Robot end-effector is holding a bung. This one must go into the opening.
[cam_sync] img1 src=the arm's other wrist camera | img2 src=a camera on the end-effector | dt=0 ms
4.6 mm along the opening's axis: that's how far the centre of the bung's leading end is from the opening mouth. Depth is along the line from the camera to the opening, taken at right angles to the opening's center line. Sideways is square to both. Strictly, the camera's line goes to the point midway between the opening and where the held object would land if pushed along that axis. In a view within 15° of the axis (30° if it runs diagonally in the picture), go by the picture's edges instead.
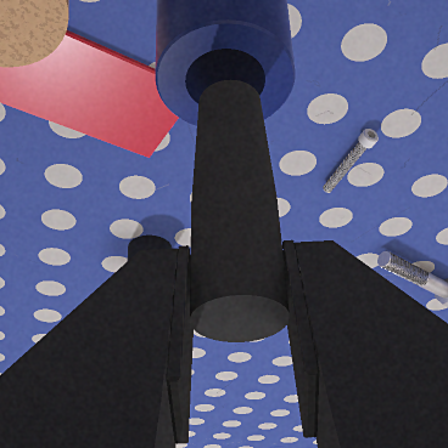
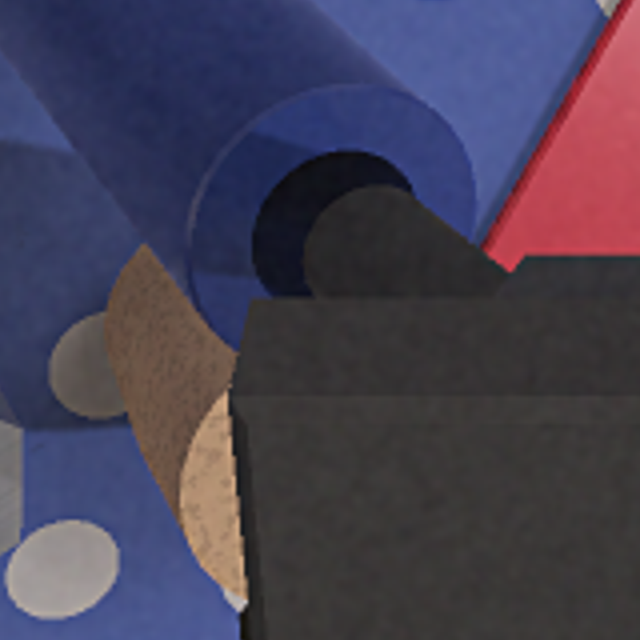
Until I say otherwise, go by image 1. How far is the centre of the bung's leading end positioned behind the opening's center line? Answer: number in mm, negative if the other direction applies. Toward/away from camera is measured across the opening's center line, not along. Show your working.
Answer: Image 1: leading end at (229, 104), opening at (225, 81)
Image 2: leading end at (368, 250), opening at (336, 234)
Let g be the gap along the axis, d the offset away from image 1's camera, and s the offset to the right in image 1
s ≈ 0.6 mm
In image 1 it looks 3.7 mm out along the axis: 0.67 g + 0.74 d = 3.7
In image 2 it looks 0.9 mm across the axis (right is positive): 0.83 d + 0.56 s = 0.9
Solving: g = 4.8 mm, d = 0.7 mm
So: 0.7
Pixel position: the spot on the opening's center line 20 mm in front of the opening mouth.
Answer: (229, 170)
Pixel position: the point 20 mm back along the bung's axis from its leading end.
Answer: (234, 196)
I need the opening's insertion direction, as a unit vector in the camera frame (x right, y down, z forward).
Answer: [-0.04, -0.88, 0.47]
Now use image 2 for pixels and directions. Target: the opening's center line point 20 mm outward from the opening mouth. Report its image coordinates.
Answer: (443, 350)
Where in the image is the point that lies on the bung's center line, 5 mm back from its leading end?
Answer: (394, 278)
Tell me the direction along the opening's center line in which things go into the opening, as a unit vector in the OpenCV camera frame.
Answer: [-0.45, -0.50, 0.74]
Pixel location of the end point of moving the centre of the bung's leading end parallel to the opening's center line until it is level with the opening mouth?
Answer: (345, 225)
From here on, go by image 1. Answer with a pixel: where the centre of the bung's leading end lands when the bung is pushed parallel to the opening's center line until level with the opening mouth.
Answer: (228, 84)
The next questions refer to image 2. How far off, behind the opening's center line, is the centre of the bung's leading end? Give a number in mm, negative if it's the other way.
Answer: 0.0
